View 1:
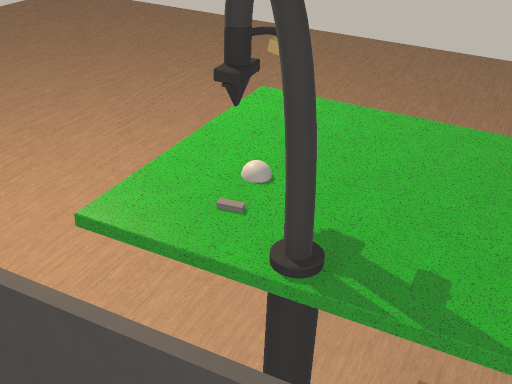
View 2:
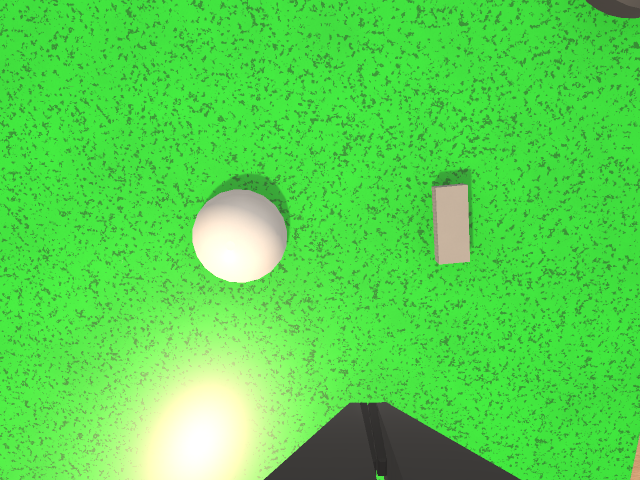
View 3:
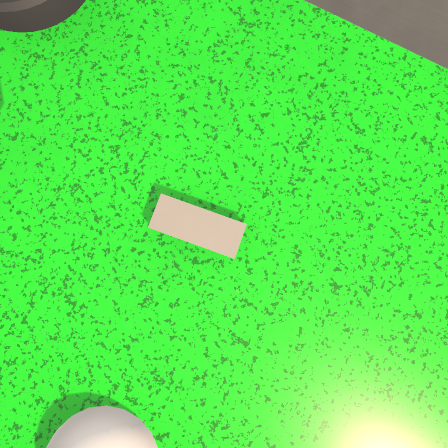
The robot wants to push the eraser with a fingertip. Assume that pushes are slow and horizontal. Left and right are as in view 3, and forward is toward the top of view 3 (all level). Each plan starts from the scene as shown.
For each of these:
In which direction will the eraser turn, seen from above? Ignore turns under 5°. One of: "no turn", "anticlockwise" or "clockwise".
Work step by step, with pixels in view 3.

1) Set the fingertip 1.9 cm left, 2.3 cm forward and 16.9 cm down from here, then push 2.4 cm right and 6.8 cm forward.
Center of mass: (198, 226)
Path: (150, 319) to (196, 196)
Looking along the push, its line passes 0.7 cm left of the center of mass.
Pushing on the left turns it clockwise.
Answer: clockwise

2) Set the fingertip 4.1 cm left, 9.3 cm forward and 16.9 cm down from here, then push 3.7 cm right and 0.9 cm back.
Center of mass: (198, 226)
Path: (114, 192) to (179, 208)
Looking along the push, its line passes 0.8 cm left of the center of mass.
Pushing on the left turns it clockwise.
Answer: clockwise

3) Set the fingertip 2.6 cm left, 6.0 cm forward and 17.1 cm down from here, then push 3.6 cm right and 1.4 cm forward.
Center of mass: (198, 226)
Path: (140, 251) to (203, 226)
Looking along the push, its line passes 0.1 cm right of the center of mass.
The fingertip meets that side 49° from head-on, so it slides along it, and the force ends up left of the center of mass.
That turns it clockwise.
Answer: clockwise

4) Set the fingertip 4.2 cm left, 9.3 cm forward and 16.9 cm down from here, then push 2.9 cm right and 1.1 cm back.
Center of mass: (198, 226)
Path: (112, 193) to (163, 213)
The line of the push goes through the center of mass.
That leaves almost no lever to turn it.
Answer: no turn

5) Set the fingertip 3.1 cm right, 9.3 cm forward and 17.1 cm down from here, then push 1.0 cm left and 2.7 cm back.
Center of mass: (198, 226)
Path: (240, 193) to (222, 240)
Looking along the push, its line passes 1.6 cm left of the center of mass.
Pushing on the left turns it clockwise.
Answer: clockwise
